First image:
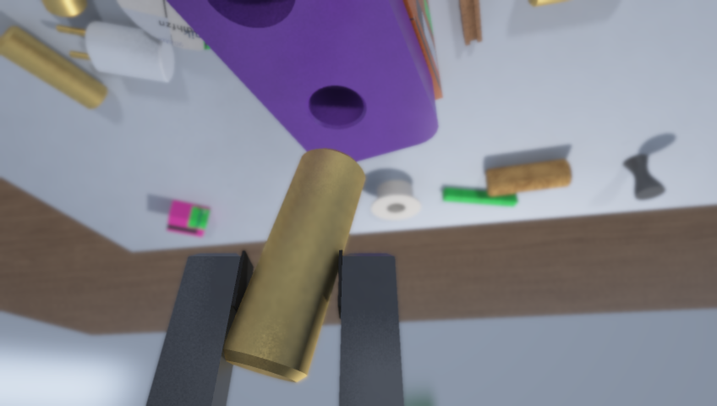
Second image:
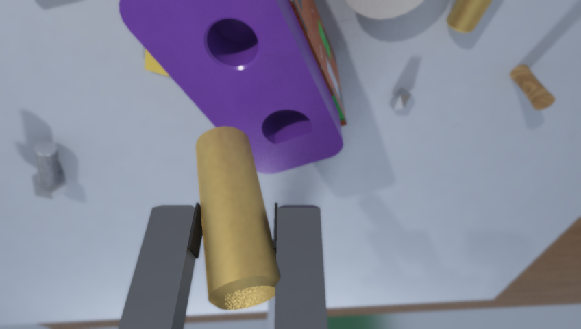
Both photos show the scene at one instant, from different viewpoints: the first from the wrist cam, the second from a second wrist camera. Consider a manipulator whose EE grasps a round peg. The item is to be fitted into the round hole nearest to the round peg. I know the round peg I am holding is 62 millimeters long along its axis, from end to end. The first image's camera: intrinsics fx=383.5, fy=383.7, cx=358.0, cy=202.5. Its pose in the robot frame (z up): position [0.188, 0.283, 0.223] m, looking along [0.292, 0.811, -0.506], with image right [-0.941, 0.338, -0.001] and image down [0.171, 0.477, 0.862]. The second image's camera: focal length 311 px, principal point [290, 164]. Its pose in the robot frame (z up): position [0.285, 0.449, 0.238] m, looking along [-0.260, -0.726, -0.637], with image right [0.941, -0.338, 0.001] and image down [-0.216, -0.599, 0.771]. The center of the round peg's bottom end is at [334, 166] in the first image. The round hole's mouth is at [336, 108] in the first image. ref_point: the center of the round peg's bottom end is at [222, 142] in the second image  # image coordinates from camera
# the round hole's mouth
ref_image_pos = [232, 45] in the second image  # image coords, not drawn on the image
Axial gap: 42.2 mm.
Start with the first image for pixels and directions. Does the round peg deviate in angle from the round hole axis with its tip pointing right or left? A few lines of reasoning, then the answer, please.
Tip at [334, 166]
50 mm back along its center line: [278, 323]
If it were straight, that would be at [327, 329]
The difference has a component of 49.4 px left
At about 4.03 px/mm, that's 49.4 / 4.03 = 12.3 mm
Its back end leans asin(12.3 / 50) = 14° that way, so its tip points right
Answer: Right
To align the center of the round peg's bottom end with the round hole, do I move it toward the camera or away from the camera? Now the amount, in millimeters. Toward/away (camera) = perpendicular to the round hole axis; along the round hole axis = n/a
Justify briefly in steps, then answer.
The first image: tip at [334, 166], round hole at [336, 108]
The second image: tip at [222, 142], round hole at [232, 45]
Let g be the gap along the axis, d the offset away from the first image's camera, and s the offset to the right in the first image
s ≈ 0.2 mm
In the first image it looks 17.6 mm out along the axis: 0.72 g + 0.7 d = 17.6
In the second image it looks 36.8 mm out along the axis: 0.51 g - 0.83 d + 0.22 s = 36.8
Solving: g = 42.3 mm, d = -18.3 mm
Answer: 18.3 mm away
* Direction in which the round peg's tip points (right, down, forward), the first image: [0.25, -0.83, 0.50]
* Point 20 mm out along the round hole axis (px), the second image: [226, 71]
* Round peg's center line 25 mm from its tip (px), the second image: [230, 193]
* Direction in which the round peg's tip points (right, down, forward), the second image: [-0.25, -0.75, 0.61]
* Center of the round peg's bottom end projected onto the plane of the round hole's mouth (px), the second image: [234, 80]
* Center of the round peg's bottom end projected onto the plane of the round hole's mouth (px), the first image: [338, 73]
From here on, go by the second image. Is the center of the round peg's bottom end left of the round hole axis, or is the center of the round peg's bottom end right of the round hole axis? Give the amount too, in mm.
4.0 mm right
